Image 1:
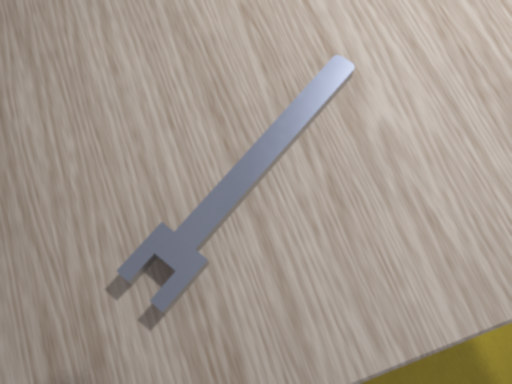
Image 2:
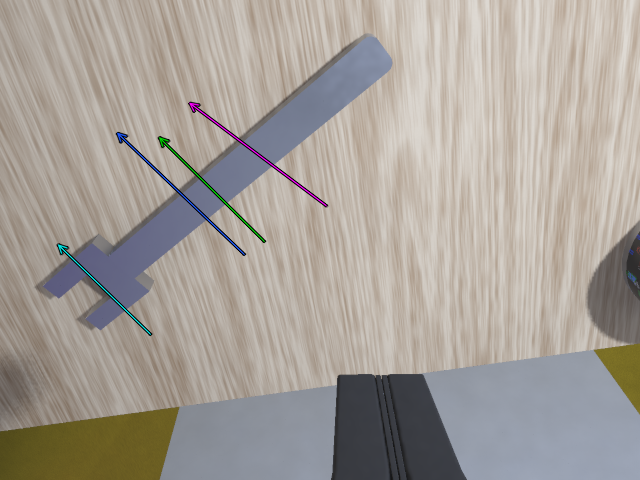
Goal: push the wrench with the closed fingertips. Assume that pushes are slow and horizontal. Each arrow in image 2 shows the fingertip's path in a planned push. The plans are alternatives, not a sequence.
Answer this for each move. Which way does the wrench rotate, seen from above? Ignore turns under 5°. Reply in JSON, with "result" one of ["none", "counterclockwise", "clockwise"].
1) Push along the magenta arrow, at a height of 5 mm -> {"result": "counterclockwise"}
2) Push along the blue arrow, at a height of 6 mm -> {"result": "clockwise"}
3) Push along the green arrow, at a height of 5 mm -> {"result": "counterclockwise"}
